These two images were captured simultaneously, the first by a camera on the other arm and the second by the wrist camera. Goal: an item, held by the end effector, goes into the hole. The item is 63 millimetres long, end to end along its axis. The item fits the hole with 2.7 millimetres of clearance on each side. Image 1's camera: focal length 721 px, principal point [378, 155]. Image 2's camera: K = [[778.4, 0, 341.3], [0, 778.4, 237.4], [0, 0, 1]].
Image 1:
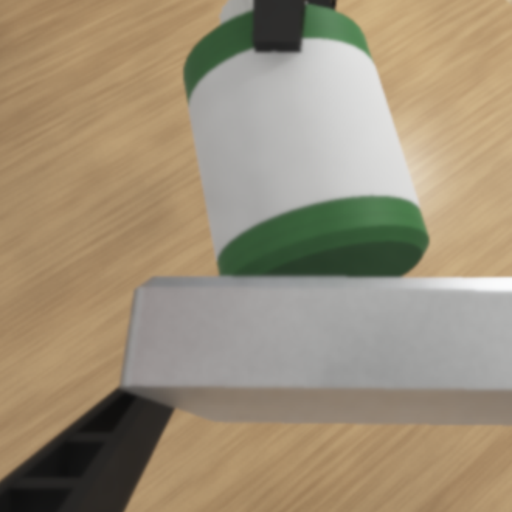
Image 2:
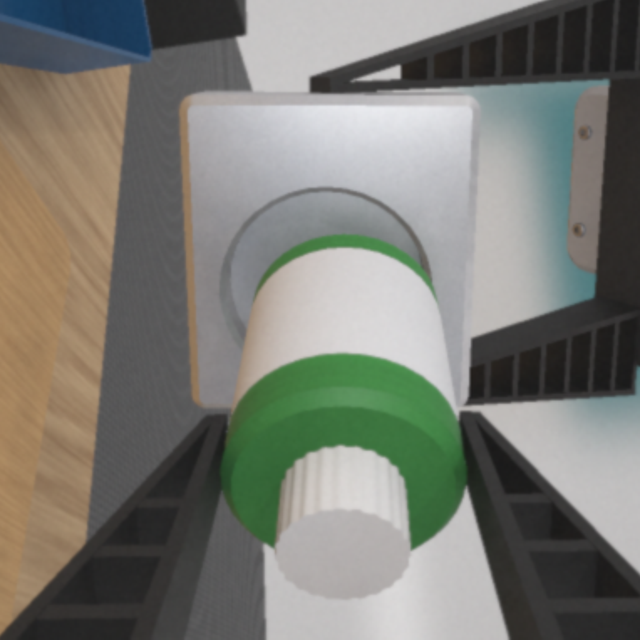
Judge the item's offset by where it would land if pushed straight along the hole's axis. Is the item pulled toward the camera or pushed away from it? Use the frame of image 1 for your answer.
pulled
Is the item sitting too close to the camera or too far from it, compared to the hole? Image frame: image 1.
Too close
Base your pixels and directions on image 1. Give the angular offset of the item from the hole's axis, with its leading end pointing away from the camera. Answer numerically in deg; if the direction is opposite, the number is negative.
-2
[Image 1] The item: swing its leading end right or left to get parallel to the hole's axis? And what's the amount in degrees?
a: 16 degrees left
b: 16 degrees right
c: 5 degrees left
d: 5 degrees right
a
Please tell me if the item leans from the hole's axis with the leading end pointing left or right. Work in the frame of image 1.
right
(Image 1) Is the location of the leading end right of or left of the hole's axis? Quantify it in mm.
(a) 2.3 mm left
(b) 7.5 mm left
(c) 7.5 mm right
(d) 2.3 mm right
a
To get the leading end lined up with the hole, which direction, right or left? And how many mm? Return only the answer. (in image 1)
2.3 mm right
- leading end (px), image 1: [331, 279]
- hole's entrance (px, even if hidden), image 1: [342, 320]
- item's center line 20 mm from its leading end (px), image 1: [307, 184]
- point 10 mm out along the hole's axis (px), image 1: [343, 268]
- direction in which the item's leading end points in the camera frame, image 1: [0.26, 0.87, -0.42]
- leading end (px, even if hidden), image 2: [345, 309]
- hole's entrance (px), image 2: [326, 292]
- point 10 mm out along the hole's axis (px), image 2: [325, 306]
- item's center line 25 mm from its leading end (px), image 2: [344, 385]
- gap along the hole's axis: 6.6 mm
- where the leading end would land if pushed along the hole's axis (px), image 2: [345, 300]
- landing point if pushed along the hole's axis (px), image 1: [329, 315]
